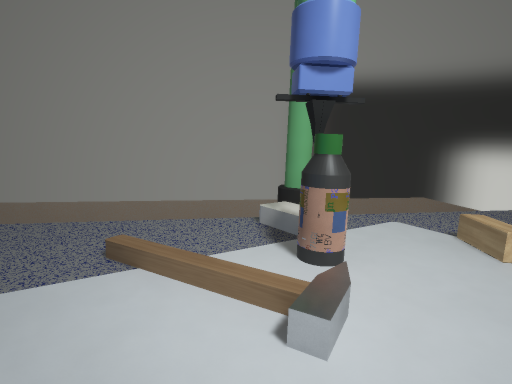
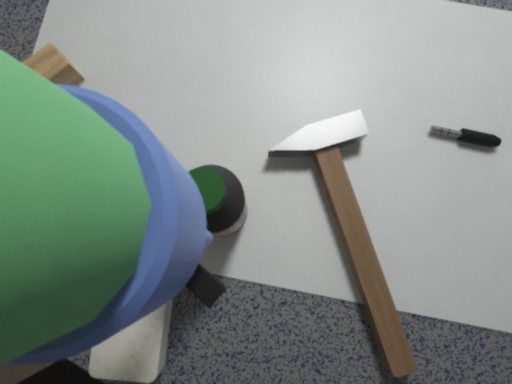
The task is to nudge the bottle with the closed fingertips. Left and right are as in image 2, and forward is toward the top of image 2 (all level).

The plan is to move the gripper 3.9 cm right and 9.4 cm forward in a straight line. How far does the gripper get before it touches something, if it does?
About 1.6 cm
